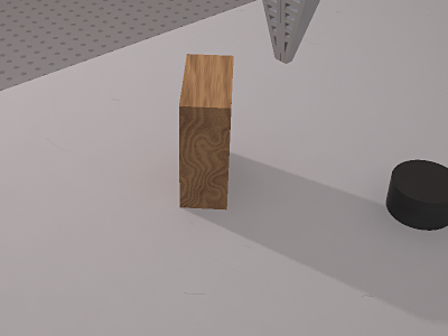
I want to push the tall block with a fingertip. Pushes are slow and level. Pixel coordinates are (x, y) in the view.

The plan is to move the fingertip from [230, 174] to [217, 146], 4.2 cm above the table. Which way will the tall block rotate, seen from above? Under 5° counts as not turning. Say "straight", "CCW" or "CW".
straight
